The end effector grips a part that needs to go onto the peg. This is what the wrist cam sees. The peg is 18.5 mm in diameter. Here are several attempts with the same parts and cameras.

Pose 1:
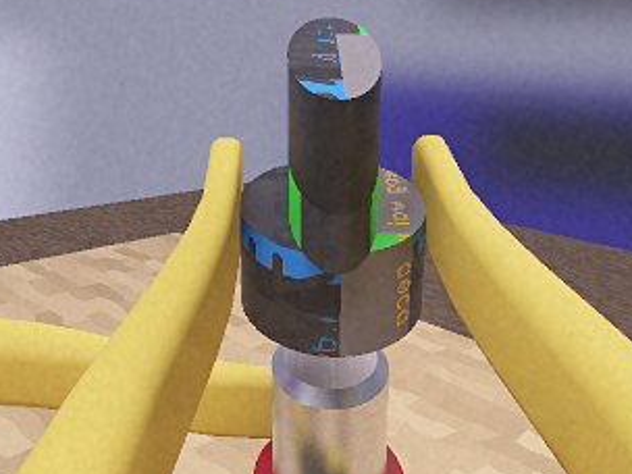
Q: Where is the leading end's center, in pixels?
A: [330, 295]
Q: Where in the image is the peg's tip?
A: [330, 354]

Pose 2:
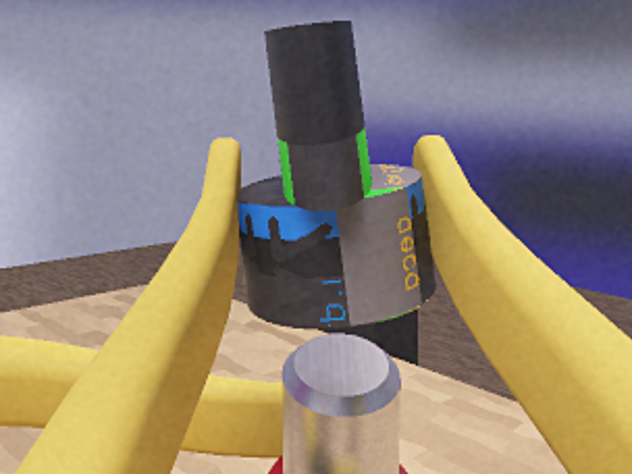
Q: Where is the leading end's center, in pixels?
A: [341, 292]
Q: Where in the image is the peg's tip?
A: [341, 363]

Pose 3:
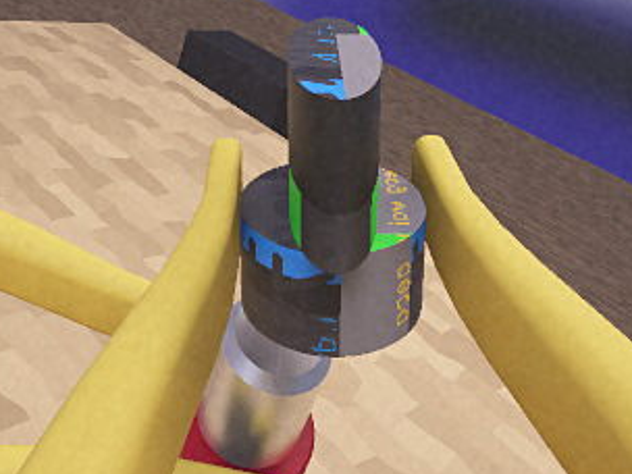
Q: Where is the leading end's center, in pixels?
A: [330, 295]
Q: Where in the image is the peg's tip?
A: [279, 333]

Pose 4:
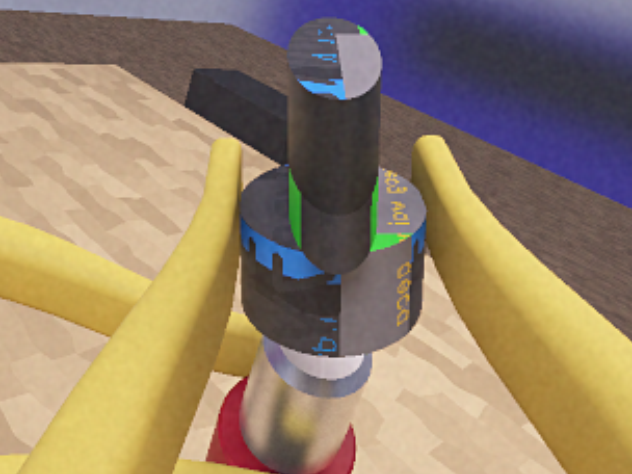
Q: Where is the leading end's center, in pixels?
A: [330, 295]
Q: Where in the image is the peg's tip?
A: [320, 338]

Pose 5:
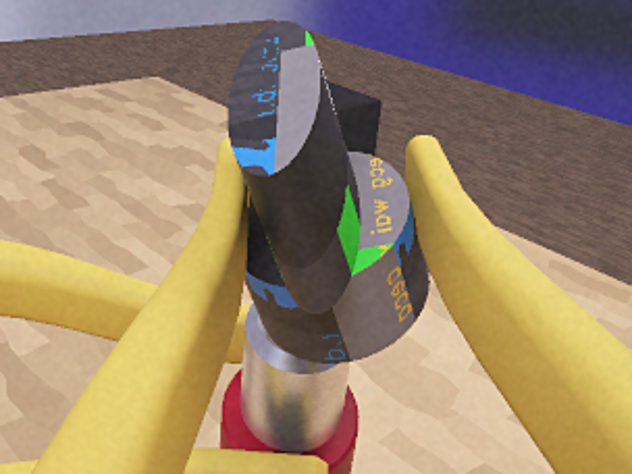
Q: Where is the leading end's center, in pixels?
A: [342, 286]
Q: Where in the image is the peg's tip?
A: [301, 317]

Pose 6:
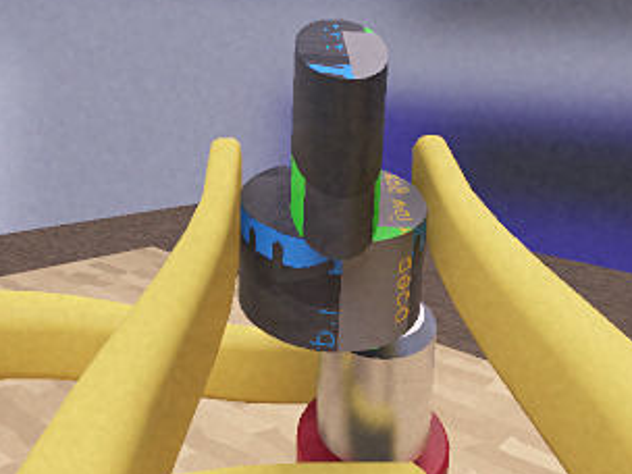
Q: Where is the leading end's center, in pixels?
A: [328, 296]
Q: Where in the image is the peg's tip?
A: [377, 308]
